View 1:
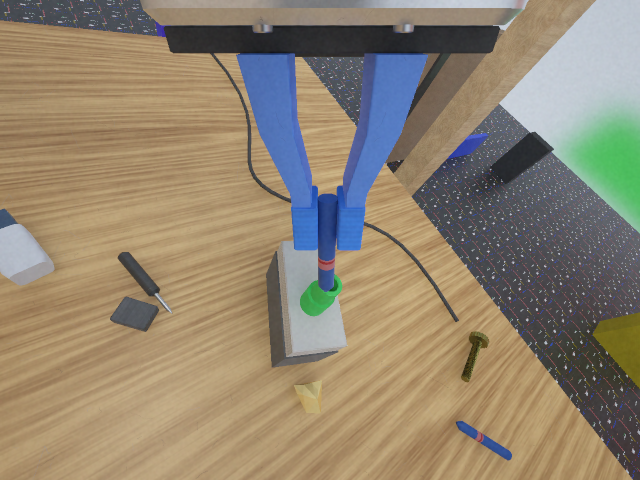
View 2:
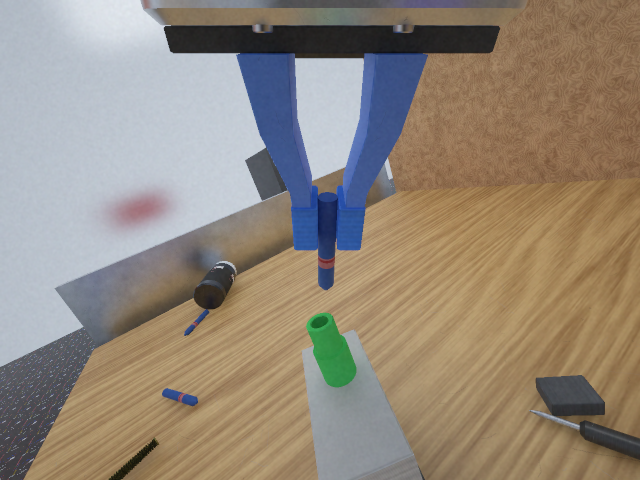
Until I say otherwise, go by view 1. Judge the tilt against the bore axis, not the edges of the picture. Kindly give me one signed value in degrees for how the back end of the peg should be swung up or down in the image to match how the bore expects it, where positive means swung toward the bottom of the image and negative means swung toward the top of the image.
+19°

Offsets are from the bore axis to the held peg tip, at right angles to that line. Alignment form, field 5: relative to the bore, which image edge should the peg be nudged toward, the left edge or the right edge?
Right edge

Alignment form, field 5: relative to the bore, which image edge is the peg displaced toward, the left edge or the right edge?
Left edge

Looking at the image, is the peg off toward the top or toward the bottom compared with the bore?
It's off toward the bottom of the image.

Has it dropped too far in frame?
Yes

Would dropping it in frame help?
No

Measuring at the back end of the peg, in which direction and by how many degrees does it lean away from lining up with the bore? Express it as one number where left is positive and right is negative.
+18°

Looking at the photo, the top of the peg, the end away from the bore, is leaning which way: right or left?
left

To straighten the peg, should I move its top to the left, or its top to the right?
Top to the right
